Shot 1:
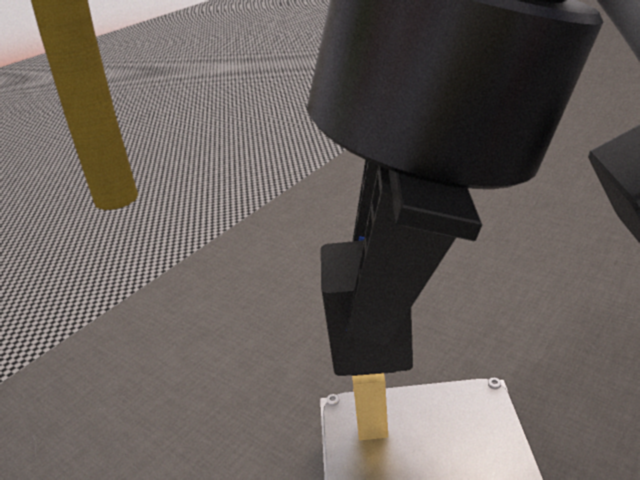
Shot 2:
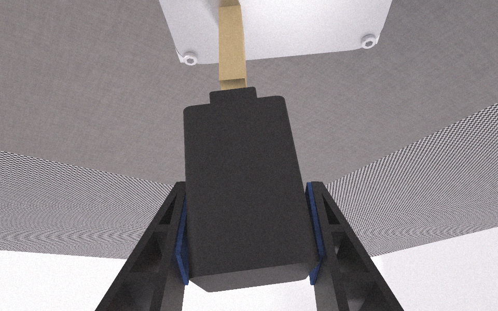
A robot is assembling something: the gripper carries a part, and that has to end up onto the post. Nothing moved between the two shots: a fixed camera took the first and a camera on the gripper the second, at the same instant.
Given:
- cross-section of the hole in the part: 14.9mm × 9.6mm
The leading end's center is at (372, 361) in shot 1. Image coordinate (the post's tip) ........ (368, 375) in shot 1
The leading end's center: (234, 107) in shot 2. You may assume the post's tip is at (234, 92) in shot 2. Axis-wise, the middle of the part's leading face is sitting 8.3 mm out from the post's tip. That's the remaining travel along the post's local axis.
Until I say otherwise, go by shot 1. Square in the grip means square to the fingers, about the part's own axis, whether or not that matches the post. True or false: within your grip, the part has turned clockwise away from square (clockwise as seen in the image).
False
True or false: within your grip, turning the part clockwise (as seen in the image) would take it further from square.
False
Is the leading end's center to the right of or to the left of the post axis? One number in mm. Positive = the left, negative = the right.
-2
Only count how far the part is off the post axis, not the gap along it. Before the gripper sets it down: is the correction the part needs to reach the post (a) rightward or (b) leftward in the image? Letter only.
b
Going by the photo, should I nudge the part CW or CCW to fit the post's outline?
Nudge it 2.4° CCW.
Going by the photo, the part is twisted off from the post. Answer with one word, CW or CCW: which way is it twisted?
CW
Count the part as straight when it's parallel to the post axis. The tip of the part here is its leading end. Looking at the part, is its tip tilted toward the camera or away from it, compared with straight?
away
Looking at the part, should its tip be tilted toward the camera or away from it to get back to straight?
toward
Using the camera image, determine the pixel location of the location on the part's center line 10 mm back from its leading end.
(371, 345)
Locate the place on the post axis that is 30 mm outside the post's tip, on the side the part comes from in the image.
(364, 324)
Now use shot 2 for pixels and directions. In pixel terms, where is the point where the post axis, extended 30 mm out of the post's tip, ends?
(237, 168)
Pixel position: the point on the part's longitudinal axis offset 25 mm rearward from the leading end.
(242, 174)
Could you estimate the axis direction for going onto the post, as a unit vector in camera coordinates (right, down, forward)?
[-0.05, -0.88, 0.48]
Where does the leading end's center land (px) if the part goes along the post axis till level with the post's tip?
(233, 88)
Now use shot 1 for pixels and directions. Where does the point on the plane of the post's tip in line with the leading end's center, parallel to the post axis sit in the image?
(373, 375)
